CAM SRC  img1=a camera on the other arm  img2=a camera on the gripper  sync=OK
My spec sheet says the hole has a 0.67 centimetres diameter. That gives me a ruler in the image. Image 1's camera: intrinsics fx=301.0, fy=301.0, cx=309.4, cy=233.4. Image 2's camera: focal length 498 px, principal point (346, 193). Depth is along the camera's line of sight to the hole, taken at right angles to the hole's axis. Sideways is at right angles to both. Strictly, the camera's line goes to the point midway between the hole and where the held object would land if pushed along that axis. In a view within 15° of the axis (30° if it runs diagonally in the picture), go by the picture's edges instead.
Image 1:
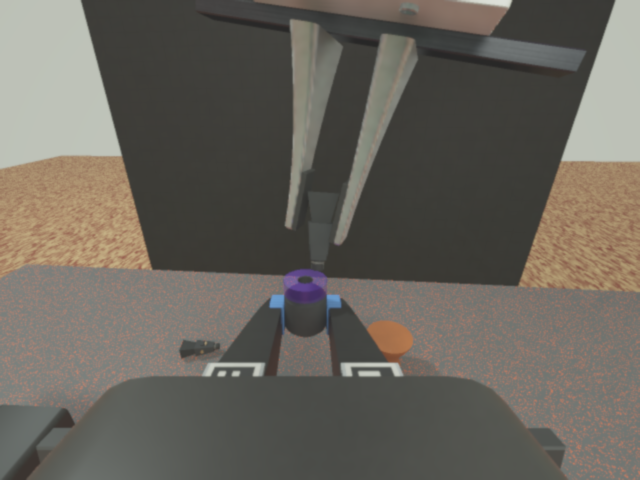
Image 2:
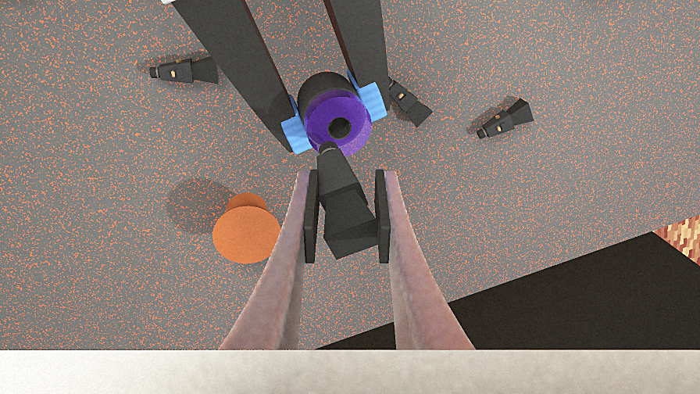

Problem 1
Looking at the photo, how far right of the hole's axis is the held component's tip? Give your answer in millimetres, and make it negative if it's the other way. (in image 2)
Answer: -5

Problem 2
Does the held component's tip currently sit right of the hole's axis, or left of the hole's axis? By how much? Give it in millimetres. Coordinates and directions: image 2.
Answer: Left, 5 mm

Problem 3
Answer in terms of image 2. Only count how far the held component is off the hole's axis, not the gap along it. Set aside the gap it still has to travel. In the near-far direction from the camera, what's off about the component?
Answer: It's too far from the camera.

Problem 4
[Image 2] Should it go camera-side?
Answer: Yes.

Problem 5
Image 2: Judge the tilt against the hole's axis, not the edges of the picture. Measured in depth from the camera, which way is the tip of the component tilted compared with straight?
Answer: Toward the camera

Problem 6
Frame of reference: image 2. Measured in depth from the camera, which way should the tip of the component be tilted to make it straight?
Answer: Away from the camera

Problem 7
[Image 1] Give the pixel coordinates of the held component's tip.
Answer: (317, 269)

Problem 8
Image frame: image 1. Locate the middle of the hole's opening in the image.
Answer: (305, 279)

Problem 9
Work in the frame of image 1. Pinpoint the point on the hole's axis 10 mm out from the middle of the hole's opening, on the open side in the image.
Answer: (305, 259)

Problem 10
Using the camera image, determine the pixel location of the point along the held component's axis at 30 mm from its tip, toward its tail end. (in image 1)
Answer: (321, 204)

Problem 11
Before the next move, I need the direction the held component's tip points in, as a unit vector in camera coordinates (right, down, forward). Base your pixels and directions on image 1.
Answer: [-0.07, 0.99, 0.10]

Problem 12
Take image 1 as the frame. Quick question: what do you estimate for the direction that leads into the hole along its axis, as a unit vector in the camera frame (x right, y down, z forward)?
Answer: [0.00, 0.93, 0.36]

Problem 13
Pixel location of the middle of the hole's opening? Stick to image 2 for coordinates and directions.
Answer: (339, 128)

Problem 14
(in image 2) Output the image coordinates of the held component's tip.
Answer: (327, 147)

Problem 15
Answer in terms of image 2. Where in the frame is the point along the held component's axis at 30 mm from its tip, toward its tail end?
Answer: (350, 224)

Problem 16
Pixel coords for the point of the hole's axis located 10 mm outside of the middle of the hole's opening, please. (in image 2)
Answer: (346, 142)

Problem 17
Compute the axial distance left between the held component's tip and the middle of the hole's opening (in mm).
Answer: 4 mm

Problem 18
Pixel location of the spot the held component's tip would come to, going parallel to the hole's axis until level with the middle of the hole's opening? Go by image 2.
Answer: (325, 142)

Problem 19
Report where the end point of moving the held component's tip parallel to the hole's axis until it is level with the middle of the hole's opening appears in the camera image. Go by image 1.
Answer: (317, 276)
